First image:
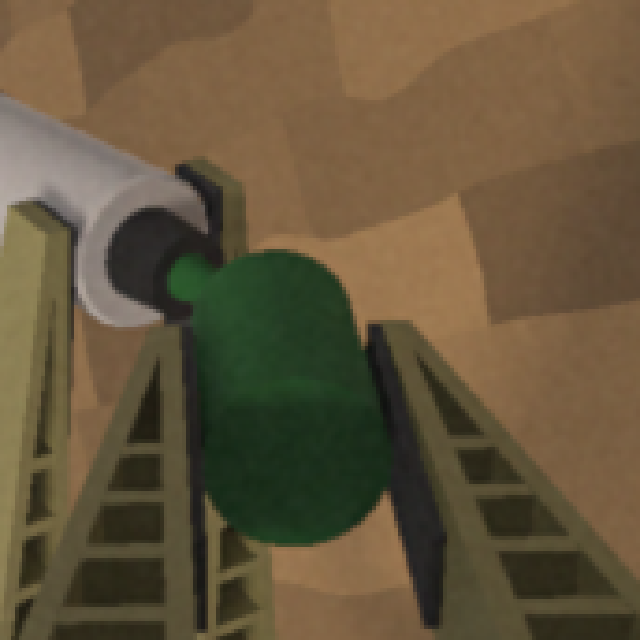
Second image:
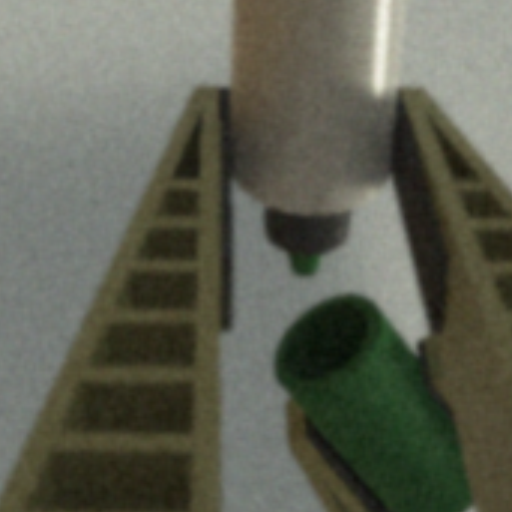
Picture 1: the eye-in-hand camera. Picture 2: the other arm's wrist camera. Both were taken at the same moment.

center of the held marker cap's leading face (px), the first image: (272, 324)
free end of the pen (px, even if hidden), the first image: (219, 293)
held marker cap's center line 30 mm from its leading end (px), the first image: (294, 455)
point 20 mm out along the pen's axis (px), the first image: (334, 356)
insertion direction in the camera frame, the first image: [-0.53, -0.38, 0.76]
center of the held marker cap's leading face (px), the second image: (325, 341)
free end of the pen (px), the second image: (304, 268)
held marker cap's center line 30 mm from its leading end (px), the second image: (432, 470)
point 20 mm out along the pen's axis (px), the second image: (298, 386)
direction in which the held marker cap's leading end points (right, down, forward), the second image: [-0.56, -0.68, -0.47]
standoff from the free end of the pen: 14 mm
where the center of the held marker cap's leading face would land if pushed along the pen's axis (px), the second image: (330, 257)
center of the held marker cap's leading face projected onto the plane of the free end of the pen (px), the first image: (194, 281)
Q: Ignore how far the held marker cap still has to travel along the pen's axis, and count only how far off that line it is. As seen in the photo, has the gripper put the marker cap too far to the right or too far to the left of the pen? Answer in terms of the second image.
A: It has put it too far to the right.
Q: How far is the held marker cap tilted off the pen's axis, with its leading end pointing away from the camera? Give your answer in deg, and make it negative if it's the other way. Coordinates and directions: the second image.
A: -5.6
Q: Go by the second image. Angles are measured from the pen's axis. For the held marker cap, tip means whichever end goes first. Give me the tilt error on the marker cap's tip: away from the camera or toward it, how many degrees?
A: Toward the camera, 5.6°
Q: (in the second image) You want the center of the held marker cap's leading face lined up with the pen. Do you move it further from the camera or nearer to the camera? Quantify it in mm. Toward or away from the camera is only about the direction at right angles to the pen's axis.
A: nearer, 3 mm
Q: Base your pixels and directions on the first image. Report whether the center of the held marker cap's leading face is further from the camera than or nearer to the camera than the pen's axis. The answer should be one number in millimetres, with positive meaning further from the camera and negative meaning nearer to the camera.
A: -4
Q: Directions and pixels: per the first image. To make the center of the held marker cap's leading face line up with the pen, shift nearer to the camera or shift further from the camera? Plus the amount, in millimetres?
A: further, 4 mm
